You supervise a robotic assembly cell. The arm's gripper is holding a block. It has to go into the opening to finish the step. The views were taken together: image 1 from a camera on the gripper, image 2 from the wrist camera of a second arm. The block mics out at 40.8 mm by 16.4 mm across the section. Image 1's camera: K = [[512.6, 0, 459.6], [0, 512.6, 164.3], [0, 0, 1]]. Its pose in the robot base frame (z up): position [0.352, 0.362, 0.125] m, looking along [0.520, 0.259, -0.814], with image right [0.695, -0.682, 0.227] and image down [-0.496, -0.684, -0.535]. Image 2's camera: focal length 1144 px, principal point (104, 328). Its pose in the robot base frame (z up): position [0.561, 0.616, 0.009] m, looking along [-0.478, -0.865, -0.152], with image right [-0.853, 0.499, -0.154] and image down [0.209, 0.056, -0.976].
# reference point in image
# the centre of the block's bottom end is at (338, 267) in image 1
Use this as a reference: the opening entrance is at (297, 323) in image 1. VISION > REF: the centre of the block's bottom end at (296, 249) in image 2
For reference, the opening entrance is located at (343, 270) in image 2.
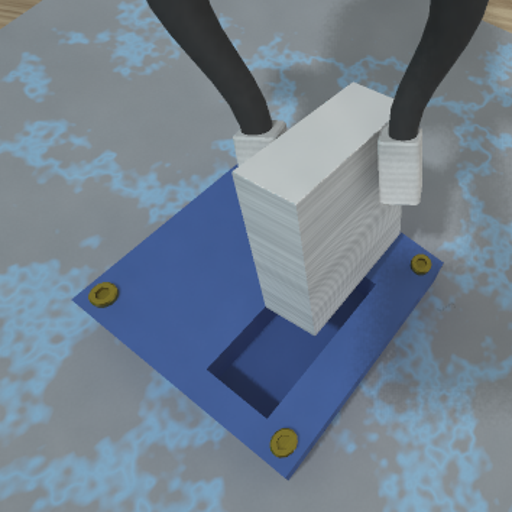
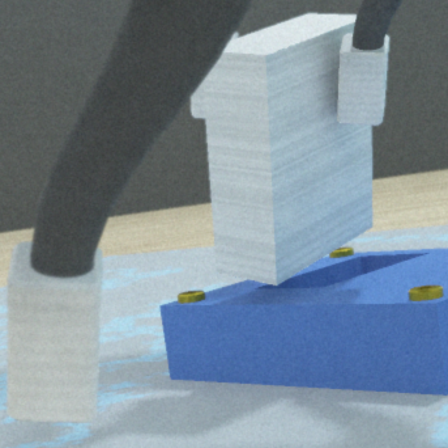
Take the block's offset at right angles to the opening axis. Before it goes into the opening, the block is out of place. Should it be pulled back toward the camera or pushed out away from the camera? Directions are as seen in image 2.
Pushed out

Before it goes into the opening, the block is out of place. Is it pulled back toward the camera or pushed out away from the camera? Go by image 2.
Pulled back

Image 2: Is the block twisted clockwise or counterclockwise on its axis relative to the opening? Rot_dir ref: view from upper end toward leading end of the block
counterclockwise

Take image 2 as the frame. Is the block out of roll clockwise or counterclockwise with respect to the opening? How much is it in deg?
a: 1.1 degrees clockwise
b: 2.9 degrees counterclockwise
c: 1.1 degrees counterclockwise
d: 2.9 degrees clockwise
b

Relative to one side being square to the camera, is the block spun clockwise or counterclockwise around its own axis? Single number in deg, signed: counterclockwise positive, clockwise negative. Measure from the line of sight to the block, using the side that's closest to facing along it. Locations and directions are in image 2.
-34.2

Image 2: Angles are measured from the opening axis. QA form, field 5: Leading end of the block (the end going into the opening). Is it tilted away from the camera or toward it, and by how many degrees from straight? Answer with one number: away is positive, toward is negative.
14.7°

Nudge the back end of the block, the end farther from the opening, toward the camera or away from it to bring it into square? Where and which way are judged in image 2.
Away from it

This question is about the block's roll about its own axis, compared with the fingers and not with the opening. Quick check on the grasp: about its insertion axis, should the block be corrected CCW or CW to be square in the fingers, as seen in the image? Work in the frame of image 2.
CCW

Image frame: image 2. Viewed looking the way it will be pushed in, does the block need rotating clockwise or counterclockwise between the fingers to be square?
counterclockwise
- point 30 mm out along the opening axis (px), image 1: (293, 288)
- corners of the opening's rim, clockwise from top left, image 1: (323, 245), (376, 284), (267, 419), (206, 369)
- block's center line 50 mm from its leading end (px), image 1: (328, 134)
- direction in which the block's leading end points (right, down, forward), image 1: [-0.12, 0.73, 0.67]
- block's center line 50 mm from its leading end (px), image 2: (288, 33)
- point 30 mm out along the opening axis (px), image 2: (328, 148)
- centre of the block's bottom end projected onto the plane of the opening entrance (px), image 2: (301, 283)
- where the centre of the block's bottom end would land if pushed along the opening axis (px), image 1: (337, 277)
